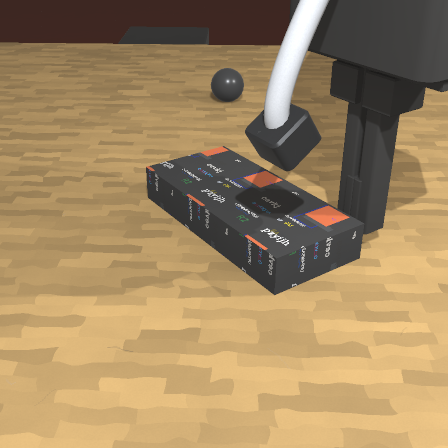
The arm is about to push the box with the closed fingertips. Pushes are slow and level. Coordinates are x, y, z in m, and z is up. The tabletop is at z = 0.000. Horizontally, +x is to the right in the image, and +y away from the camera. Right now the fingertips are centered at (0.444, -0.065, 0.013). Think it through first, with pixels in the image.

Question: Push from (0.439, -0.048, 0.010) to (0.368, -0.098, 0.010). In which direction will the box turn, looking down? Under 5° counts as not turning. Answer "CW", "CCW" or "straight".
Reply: Center of mass: (245, 209)
Path: (347, 214) to (250, 251)
Looking along the push, its line passes 0.043 m left of the center of mass.
Pushing on the left turns it clockwise.
Answer: CW
